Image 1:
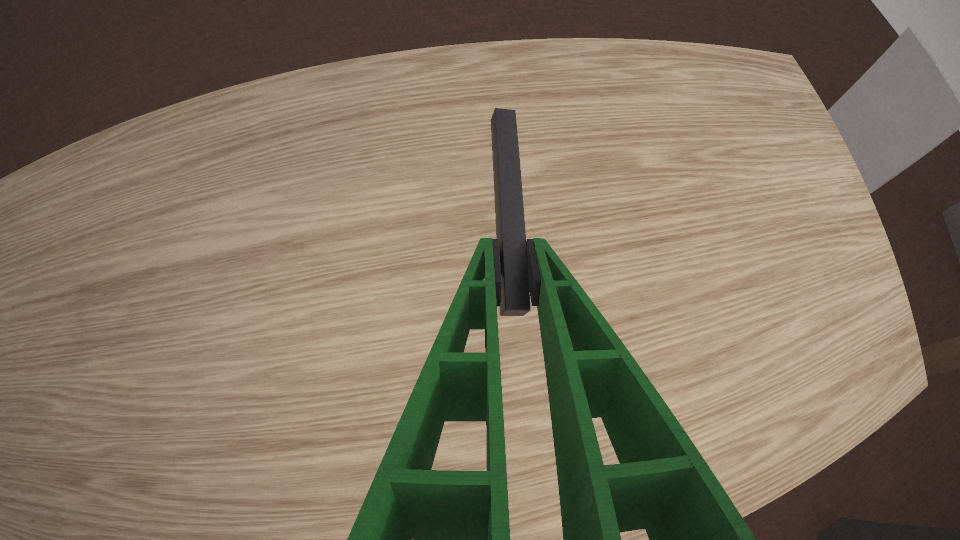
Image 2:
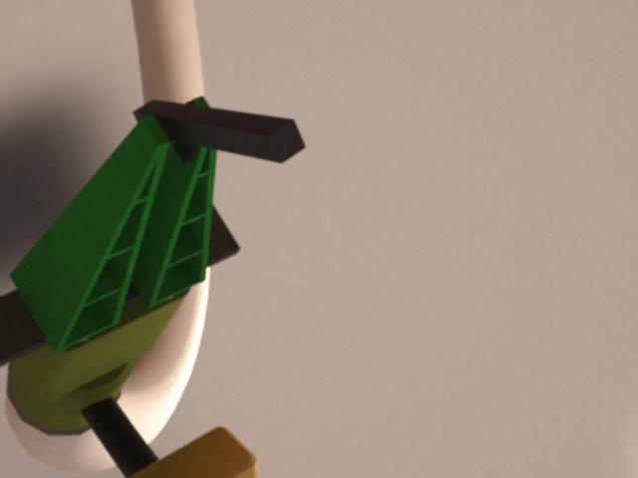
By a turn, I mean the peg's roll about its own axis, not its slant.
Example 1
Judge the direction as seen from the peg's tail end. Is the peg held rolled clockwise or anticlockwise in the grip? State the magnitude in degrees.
11° clockwise
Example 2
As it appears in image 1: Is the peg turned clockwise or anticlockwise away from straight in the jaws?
Clockwise
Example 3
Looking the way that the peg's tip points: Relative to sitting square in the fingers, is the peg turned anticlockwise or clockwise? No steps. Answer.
Clockwise
